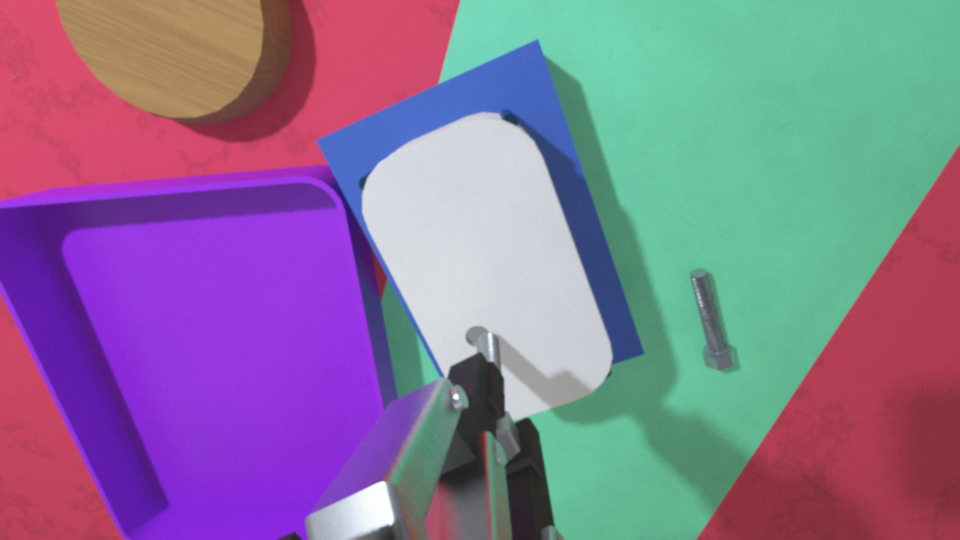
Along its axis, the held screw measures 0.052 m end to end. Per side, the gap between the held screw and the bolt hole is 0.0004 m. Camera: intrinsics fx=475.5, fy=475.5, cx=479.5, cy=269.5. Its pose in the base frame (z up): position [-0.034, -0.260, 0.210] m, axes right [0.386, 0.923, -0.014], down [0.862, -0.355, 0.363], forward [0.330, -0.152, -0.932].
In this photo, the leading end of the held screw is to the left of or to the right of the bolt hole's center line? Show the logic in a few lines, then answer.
Leading end at [487, 341], bolt hole at [477, 336]
Gap along the axis ≈ 2.0 mm
Pushed straight in, it lands at [487, 338]
Its miss has a component of 10.2 px right
Scale that way ≈ 2.82 px/mm
Offset = 10.2 / 2.82 = 3.6 mm
Answer: right
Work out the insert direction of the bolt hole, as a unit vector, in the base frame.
[0.00, 0.00, -1.00]
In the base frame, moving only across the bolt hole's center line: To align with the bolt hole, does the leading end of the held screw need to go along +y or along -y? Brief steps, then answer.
Move right ≈ -3.6 mm, along [0.40, 0.92, 0.00]
Move to the far side ≈ -0.7 mm, along [0.92, -0.40, 0.00]
y: -3.6 × 0.92 + -0.7 × -0.4 = -3.0 mm
Answer: -y
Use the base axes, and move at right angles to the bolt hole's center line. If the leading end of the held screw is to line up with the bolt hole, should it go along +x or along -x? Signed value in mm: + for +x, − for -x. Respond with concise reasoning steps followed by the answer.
Move right ≈ -3.6 mm, along [0.40, 0.92, 0.00]
Move to the far side ≈ -0.7 mm, along [0.92, -0.40, 0.00]
x: -3.6 × 0.4 + -0.7 × 0.92 = -2.1 mm
Answer: -2.1
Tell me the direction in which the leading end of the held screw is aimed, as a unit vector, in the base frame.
[-0.04, -0.01, -1.00]
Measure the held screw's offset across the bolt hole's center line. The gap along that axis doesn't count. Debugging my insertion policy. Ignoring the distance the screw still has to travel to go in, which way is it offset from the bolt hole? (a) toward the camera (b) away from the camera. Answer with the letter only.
b
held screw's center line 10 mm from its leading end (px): [488, 357]
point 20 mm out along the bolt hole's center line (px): [476, 368]
